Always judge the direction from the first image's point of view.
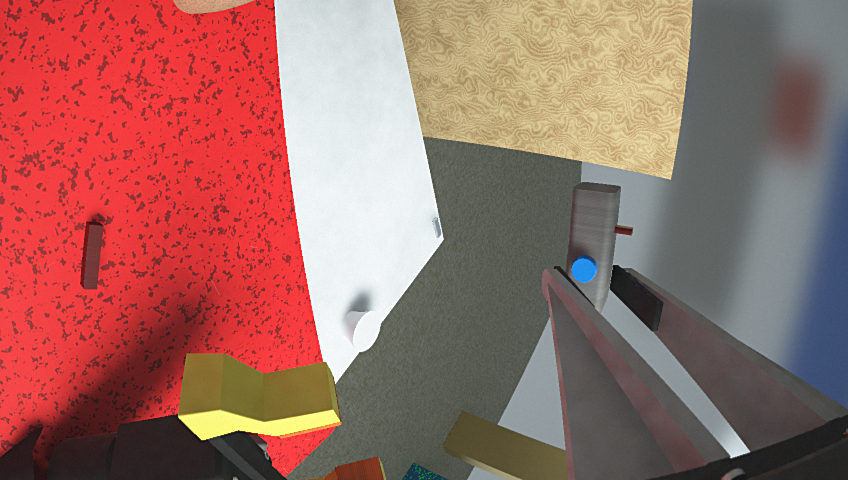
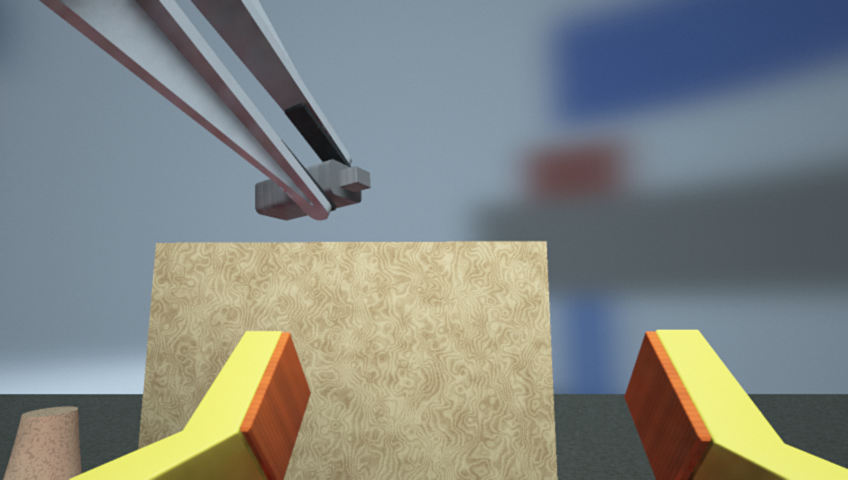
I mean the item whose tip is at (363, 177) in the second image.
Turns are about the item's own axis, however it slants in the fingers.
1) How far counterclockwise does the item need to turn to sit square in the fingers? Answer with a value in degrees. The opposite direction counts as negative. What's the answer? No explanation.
32

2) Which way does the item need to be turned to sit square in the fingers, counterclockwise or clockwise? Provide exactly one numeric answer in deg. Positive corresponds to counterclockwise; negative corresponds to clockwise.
32
